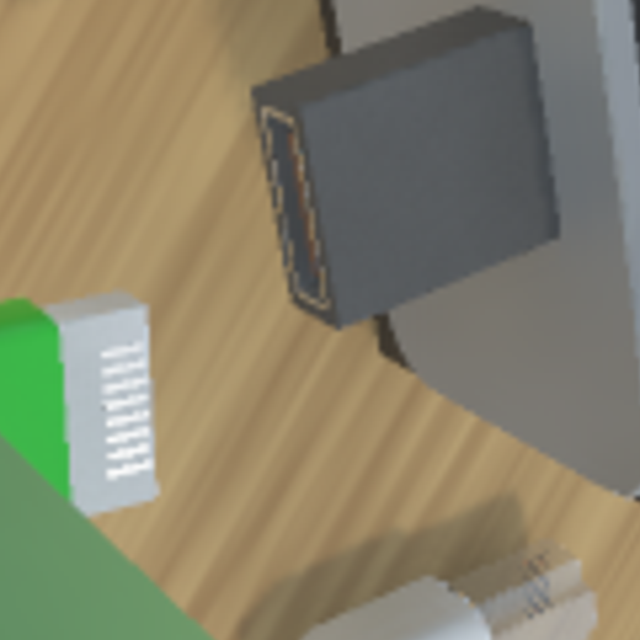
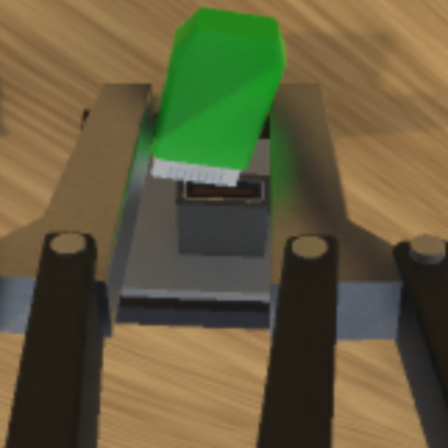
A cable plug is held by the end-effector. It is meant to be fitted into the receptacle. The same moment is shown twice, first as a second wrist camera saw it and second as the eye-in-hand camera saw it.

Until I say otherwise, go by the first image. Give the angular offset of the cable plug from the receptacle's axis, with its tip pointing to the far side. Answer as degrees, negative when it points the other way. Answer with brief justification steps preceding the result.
If it were straight, the cable plug would be seen about 71° from end-on
It's seen about 67° from end-on
Its back end leans 71 - 67 = 4° to the near side, so its tip points to the far side
Answer: +4
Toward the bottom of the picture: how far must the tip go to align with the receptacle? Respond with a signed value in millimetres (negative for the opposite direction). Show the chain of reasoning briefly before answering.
Tip at (141, 394), receptacle at (295, 209)
Gap along the axis ≈ 20.4 mm
Pushed straight in, it lands at (364, 303)
Its miss has a component of 113.0 px toward the bottom of the picture
Scale that way ≈ 12.38 px/mm
Offset = 113.0 / 12.38 = 9.1 mm
Answer: -9.1
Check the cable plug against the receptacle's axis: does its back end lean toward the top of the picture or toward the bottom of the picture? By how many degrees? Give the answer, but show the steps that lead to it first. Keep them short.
Tip at (141, 394)
10 mm back along its center line: (20, 422)
If it were straight, that would be at (24, 442)
The difference has a component of 19.5 px toward the top of the picture
At about 13.35 px/mm, that's 19.5 / 13.35 = 1.5 mm
Its back end leans asin(1.5 / 10) = 9° that way, so its tip points toward the bottom of the picture
Answer: Up, 9 deg
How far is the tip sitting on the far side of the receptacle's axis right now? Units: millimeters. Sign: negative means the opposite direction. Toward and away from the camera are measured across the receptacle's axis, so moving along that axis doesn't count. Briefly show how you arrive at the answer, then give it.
The first image: tip at (141, 394), receptacle at (295, 209)
The second image: tip at (194, 172), receptacle at (223, 189)
Let g be the gap along the axis, d the offset away from the first image's camera, and s the offset downward in the first image
s ≈ 9.1 mm
In the first image it looks 16.1 mm out along the axis: 0.91 g + 0.41 d - 0.01 s = 16.1
In the second image it looks 3.0 mm out along the axis: 0.53 g + 0.76 d - 0.37 s = 3.0
Solving: g = 20.4 mm, d = -5.9 mm
Answer: -5.9
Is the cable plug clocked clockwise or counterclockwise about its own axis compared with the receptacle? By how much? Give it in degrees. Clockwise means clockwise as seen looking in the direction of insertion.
0 deg
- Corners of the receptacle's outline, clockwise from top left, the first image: (264, 111), (292, 123), (325, 305), (298, 290)
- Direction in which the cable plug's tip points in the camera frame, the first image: [0.91, -0.18, 0.37]
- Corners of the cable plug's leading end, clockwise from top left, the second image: (153, 158), (235, 168), (235, 187), (151, 176)
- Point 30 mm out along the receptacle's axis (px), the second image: (226, 105)
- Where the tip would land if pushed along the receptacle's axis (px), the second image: (194, 225)
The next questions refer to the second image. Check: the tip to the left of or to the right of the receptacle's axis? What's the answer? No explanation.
Left
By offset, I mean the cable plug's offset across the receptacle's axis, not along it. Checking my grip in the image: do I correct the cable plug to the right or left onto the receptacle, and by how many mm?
Right, 6.0 mm
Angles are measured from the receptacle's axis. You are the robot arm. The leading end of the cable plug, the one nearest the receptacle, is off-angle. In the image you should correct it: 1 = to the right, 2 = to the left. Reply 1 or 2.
1
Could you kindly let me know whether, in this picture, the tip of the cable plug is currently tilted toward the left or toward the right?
The tip is tilted toward the left.
